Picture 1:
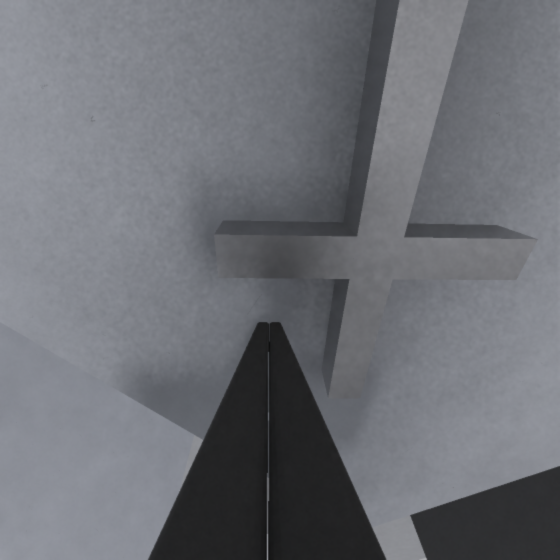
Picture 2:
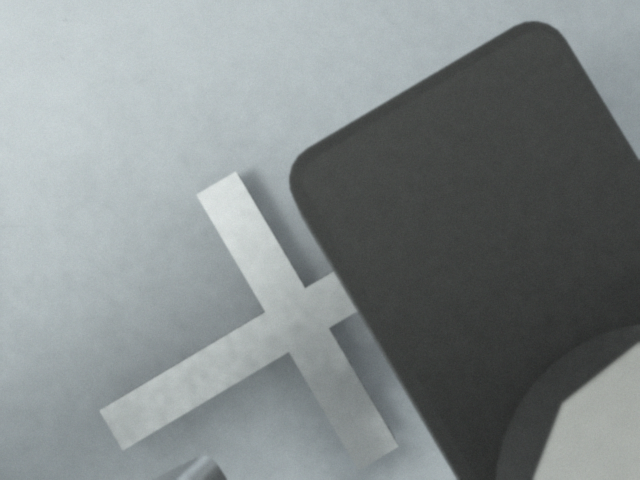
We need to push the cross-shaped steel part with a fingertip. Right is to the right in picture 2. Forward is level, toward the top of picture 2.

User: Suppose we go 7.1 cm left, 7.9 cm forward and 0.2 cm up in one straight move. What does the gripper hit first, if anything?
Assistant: The cross-shaped steel part
